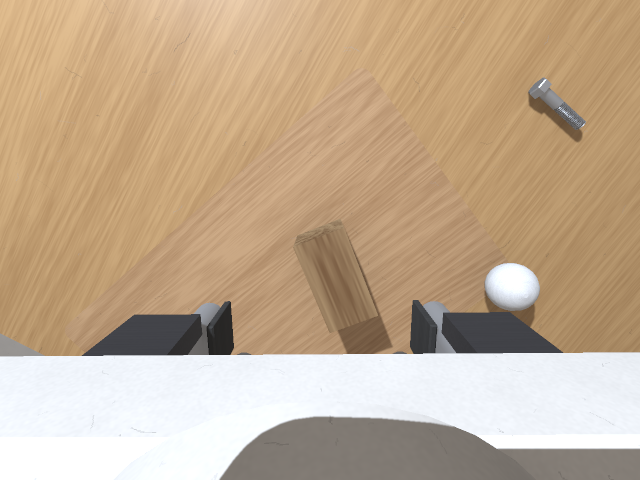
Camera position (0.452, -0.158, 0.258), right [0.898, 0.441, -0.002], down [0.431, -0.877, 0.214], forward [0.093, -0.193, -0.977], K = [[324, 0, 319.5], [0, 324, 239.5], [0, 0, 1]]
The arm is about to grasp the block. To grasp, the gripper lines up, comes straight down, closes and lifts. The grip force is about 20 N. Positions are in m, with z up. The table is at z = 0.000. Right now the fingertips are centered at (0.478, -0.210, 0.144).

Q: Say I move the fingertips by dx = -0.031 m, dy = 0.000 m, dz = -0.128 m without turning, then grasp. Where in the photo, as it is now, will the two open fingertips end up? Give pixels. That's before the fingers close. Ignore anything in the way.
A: (239, 229) and (329, 228)

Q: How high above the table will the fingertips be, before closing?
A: 0.016 m

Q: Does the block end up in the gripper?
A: No.
